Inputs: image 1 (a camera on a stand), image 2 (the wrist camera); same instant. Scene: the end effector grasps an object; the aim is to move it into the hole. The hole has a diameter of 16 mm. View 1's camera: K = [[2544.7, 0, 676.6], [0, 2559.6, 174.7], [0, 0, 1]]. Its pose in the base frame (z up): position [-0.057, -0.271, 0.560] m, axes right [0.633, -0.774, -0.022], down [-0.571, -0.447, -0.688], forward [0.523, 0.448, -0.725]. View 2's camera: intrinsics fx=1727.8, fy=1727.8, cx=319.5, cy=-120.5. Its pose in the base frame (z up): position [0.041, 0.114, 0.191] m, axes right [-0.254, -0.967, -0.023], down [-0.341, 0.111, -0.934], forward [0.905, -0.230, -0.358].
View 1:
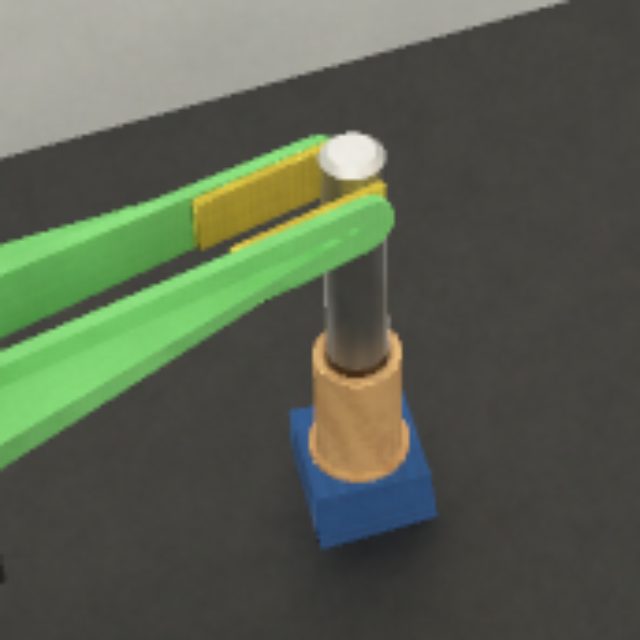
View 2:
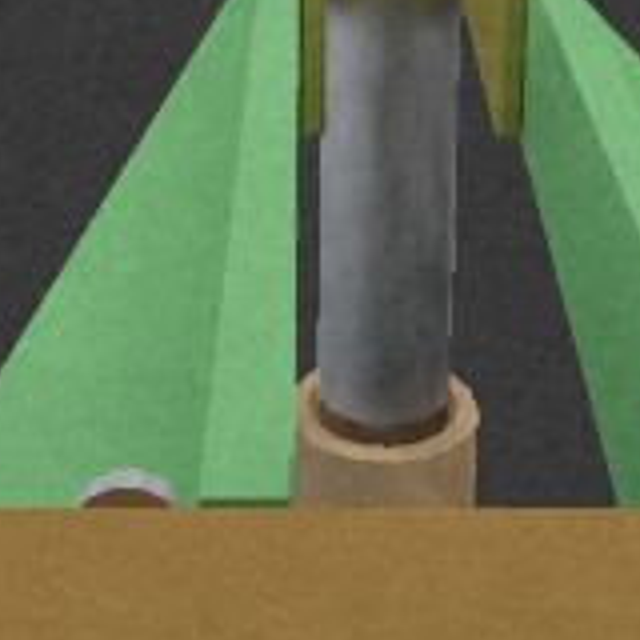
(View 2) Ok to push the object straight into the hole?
Yes. It's lined up and straight, so guide it straight in.

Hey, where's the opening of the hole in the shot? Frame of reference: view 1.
(357, 351)

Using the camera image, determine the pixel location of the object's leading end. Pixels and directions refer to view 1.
(357, 351)

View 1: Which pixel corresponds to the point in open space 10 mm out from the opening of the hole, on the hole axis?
(356, 325)

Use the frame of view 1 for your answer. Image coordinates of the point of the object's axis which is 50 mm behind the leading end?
(353, 215)

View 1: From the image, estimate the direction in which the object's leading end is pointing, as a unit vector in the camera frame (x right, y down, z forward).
[-0.07, 0.71, 0.70]

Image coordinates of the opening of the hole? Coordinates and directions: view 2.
(383, 403)

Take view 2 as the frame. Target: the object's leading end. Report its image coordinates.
(383, 402)

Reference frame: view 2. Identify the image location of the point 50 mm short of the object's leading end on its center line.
(391, 13)

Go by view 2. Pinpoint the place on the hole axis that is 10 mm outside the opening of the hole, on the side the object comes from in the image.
(384, 329)

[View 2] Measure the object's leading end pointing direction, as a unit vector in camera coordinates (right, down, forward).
[-0.01, 0.96, 0.27]

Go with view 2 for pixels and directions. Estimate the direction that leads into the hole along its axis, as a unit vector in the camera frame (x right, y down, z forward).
[-0.01, 0.96, 0.27]

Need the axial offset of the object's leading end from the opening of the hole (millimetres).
0 mm

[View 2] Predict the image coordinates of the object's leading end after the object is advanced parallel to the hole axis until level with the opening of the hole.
(383, 403)

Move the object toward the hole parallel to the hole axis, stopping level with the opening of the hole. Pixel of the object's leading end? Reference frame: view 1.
(357, 351)
